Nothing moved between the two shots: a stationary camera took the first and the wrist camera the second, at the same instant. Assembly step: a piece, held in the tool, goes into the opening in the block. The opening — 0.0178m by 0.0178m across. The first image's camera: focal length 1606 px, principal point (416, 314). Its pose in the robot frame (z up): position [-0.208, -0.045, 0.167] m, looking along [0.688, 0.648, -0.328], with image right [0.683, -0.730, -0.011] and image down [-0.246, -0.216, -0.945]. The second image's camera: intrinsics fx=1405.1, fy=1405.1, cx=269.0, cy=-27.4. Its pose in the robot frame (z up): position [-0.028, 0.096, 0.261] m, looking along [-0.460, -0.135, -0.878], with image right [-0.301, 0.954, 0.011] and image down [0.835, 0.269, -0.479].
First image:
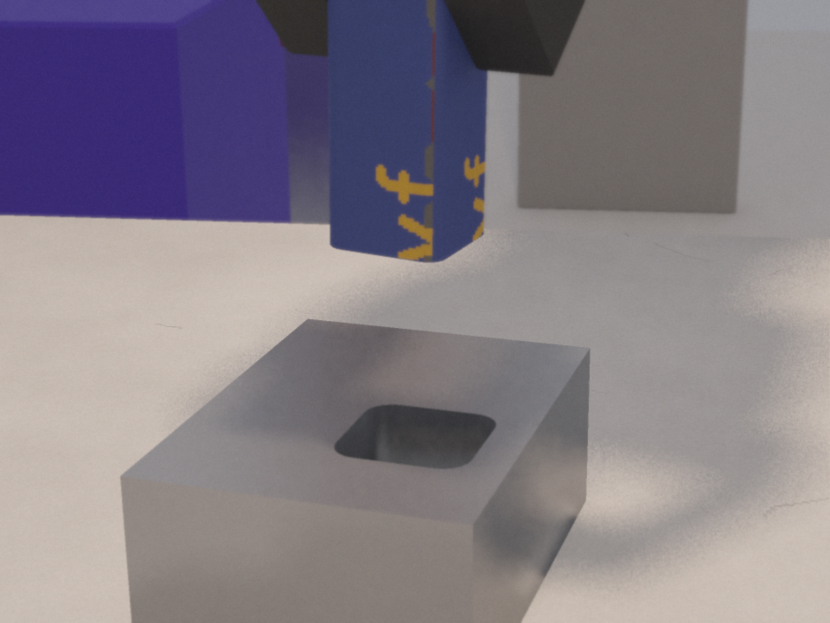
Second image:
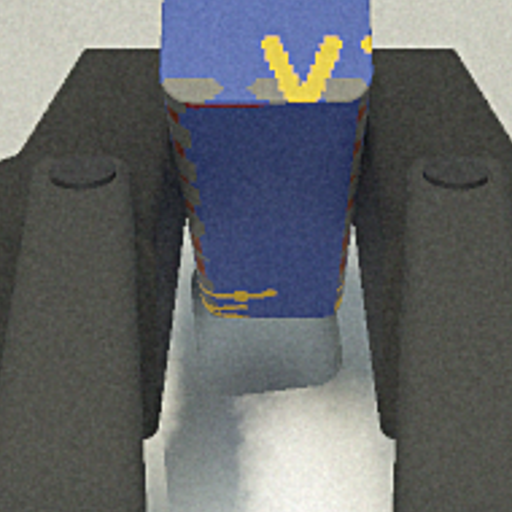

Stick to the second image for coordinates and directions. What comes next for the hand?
Roll the piece 7 degrees counterclockwise, as seen from its rear end. Then push it straight in.
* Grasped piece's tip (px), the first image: (407, 239)
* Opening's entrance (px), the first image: (416, 435)
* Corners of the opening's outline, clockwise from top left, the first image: (374, 401), (503, 417), (463, 472), (324, 454)
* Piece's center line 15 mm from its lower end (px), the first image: (408, 117)
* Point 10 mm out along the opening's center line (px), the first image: (415, 361)
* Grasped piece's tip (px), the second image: (272, 249)
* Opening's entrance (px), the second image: (265, 319)
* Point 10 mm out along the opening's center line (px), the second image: (266, 296)
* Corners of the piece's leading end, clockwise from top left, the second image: (204, 183), (340, 183), (343, 318), (201, 318)
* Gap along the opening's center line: 25.9 mm
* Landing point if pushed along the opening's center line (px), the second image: (269, 312)
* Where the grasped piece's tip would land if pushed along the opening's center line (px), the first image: (410, 436)
